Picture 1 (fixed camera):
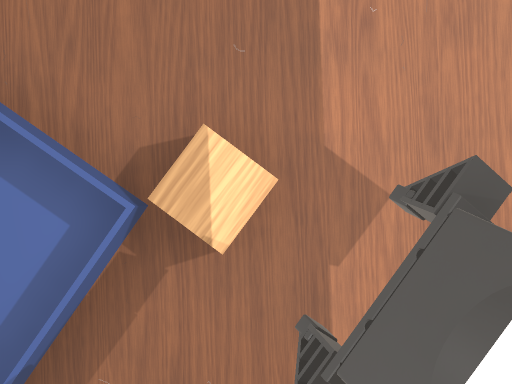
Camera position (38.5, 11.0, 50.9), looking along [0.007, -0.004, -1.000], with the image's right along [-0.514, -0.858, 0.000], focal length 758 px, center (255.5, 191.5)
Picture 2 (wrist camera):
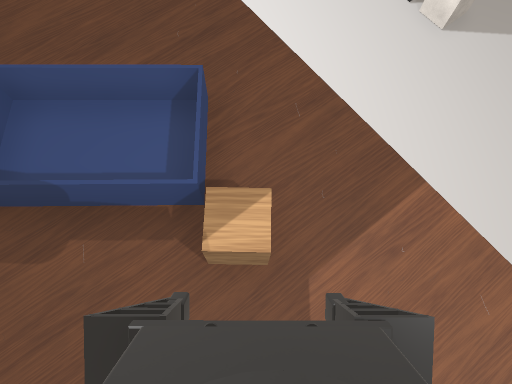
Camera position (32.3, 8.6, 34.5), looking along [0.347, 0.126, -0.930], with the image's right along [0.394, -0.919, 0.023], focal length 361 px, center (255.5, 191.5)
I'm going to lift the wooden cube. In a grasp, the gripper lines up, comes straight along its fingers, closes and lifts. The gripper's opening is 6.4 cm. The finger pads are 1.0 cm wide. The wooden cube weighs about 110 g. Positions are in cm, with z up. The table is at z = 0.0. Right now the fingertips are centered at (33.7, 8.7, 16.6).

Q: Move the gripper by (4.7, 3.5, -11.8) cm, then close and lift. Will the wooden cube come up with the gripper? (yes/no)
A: yes
